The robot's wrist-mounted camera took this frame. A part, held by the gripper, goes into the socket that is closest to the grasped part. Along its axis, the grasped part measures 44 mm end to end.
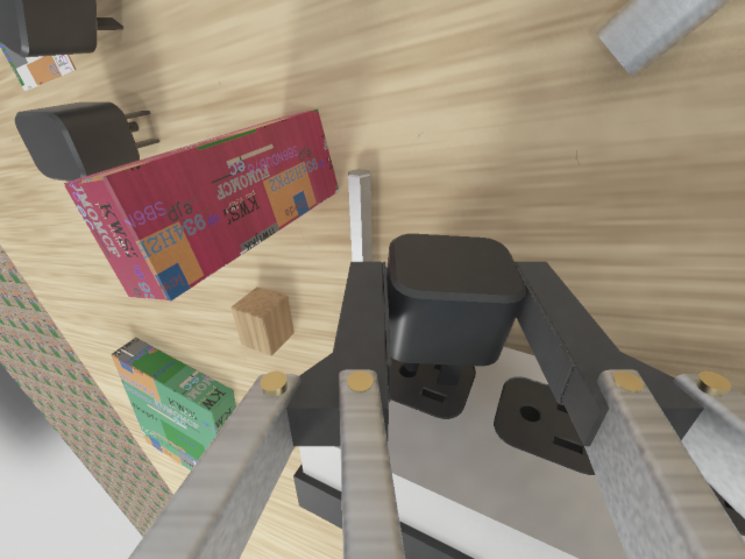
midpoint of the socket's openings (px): [424, 375]
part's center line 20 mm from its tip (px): [439, 325]
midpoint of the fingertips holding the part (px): [446, 277]
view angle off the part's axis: 39°
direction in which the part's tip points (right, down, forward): [-0.07, 0.77, 0.64]
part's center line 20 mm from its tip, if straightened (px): [433, 320]
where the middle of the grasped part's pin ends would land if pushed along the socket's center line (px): [428, 372]
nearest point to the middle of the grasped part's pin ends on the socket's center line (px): [425, 370]

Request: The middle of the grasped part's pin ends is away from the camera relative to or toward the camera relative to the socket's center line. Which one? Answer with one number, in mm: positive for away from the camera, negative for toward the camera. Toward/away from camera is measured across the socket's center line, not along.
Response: 1.9

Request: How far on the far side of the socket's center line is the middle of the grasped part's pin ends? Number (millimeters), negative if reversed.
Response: 1.9

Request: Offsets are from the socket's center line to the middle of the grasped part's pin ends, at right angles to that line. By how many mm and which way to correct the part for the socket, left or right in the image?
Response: 1.0 mm left

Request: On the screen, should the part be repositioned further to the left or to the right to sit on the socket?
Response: It should be repositioned further to the left.

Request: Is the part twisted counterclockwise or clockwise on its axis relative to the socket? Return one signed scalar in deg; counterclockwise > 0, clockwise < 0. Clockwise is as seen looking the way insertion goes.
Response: 26

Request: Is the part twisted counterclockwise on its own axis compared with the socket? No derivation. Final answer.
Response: yes

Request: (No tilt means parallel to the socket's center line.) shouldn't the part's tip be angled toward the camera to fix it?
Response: yes

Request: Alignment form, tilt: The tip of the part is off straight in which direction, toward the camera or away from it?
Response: The tip is off straight by 6° away from the camera.

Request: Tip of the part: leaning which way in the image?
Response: Left

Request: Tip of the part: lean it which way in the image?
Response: Right
